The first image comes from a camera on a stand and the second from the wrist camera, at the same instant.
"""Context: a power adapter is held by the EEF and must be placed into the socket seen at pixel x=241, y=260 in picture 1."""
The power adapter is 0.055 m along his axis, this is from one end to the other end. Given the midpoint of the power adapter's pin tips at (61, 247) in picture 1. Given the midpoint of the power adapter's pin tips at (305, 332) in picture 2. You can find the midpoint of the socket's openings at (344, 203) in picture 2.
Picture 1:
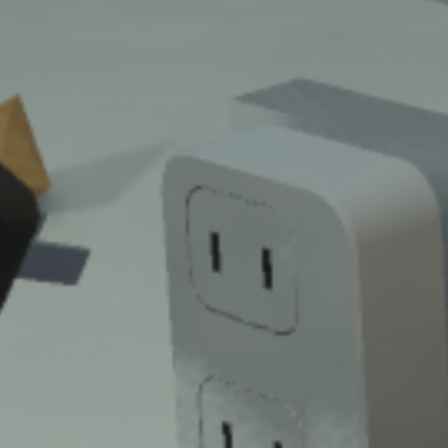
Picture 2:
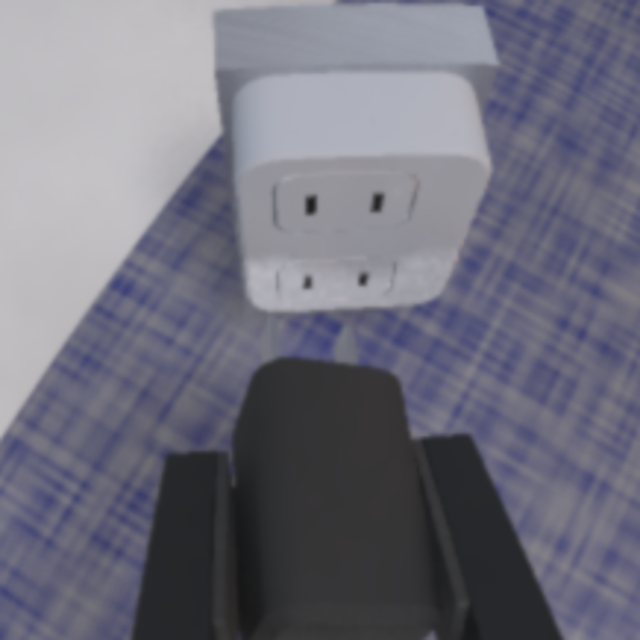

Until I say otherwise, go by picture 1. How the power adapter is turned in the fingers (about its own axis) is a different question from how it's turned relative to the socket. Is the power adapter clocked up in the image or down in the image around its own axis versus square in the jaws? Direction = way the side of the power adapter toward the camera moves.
down
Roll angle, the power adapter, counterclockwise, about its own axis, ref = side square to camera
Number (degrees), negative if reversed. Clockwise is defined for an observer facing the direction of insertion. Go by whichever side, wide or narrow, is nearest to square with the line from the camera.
-23
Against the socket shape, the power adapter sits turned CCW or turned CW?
CW
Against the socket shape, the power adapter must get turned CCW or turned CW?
CCW
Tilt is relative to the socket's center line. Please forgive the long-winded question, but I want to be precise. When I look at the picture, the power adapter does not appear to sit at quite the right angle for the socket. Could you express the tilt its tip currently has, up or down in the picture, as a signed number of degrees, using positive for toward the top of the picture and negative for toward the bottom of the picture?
-19°
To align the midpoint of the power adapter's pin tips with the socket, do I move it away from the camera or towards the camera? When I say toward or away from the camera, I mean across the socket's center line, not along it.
towards
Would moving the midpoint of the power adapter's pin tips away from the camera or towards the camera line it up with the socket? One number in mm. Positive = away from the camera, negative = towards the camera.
-6
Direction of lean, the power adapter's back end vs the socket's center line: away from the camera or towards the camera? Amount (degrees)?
towards, 9 degrees
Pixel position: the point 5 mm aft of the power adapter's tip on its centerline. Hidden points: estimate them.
(37, 244)
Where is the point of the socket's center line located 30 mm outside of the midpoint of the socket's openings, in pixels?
(97, 306)
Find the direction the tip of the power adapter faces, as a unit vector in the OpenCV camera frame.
[0.80, 0.15, 0.58]
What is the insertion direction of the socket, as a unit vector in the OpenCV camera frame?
[0.83, -0.20, 0.53]
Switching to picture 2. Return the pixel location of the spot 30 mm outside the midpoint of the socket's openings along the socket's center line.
(359, 350)
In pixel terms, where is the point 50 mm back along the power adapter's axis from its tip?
(335, 619)
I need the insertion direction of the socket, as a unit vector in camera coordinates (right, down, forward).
[-0.07, -0.97, 0.25]
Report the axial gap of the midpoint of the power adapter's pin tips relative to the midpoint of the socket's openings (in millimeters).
29 mm
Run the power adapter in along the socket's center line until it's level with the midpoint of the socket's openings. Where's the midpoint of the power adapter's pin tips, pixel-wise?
(294, 184)
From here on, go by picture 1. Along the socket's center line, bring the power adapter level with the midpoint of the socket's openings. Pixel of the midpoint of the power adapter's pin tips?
(200, 204)
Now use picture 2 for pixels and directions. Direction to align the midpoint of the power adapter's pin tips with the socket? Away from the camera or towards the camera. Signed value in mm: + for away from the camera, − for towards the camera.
8
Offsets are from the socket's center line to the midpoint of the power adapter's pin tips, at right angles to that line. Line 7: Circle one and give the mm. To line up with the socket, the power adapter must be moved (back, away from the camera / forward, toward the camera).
Back, away from the camera, 8 mm
